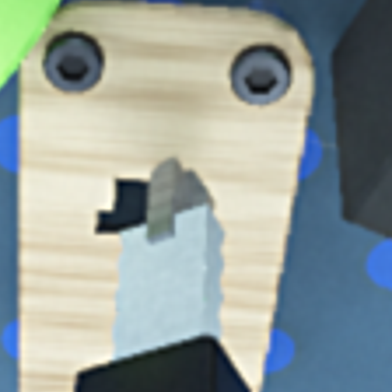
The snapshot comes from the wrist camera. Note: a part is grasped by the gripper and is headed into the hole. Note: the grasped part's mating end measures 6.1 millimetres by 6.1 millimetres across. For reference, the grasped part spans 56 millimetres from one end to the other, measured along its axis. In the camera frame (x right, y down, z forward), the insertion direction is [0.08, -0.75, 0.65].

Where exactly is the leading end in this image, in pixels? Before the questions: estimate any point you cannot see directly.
(176, 168)
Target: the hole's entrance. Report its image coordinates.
(131, 207)
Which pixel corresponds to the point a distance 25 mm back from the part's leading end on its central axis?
(165, 352)
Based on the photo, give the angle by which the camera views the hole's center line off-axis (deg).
37 degrees
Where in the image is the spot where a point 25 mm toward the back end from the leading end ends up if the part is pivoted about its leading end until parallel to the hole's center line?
(168, 329)
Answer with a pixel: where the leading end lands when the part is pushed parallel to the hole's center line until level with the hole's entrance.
(176, 155)
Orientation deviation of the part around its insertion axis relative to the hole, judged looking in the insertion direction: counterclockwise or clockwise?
counterclockwise
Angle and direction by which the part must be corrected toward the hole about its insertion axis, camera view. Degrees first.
30° clockwise
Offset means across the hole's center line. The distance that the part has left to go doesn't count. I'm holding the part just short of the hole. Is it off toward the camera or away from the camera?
It's off toward the camera.
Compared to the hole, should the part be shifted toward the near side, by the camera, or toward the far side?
Toward the far side, 7 mm.
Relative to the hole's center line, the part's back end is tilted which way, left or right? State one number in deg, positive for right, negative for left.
0
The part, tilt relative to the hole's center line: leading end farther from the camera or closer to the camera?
Closer
